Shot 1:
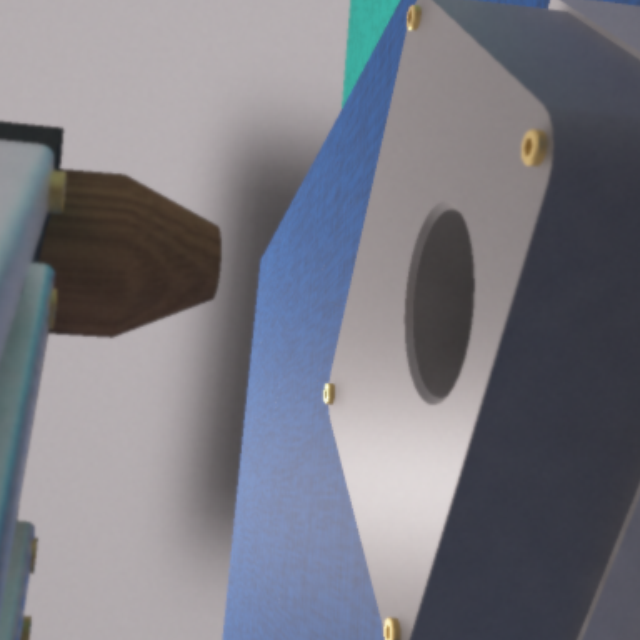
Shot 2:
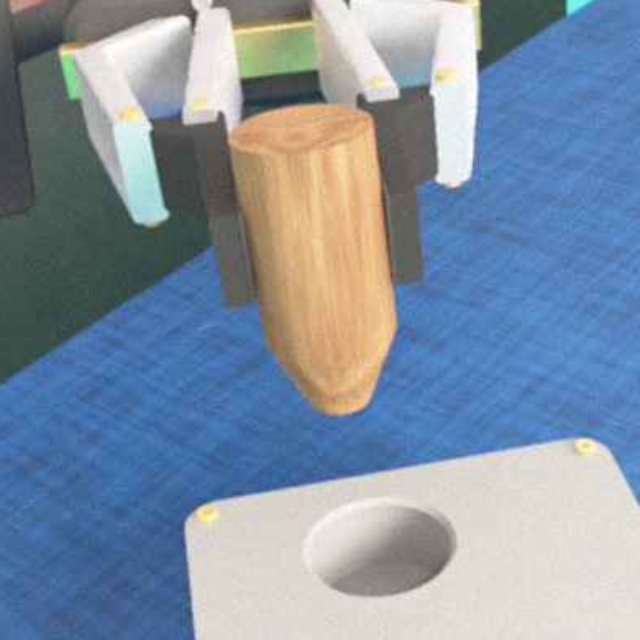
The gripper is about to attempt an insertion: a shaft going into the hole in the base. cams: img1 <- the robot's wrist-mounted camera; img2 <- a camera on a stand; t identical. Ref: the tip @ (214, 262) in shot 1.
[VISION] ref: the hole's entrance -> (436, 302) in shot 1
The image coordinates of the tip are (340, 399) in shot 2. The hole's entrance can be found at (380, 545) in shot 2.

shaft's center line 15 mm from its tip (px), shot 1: (125, 256)
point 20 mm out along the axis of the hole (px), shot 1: (324, 291)
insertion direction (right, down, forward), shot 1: [0.99, 0.10, 0.08]
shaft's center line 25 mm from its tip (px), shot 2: (324, 292)
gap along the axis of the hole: 40.1 mm
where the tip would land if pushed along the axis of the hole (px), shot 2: (358, 543)
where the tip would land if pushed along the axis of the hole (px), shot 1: (445, 284)
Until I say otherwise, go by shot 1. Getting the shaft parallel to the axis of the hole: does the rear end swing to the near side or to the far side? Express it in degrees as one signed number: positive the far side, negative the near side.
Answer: 3.8
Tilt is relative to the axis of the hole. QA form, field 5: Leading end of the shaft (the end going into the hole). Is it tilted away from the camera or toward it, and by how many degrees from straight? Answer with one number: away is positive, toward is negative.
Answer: 3.8°
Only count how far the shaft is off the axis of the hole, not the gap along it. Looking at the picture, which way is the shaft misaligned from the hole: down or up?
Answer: Up
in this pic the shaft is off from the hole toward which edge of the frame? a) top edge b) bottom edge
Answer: a
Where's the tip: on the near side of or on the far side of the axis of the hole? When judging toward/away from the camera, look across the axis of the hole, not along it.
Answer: near side
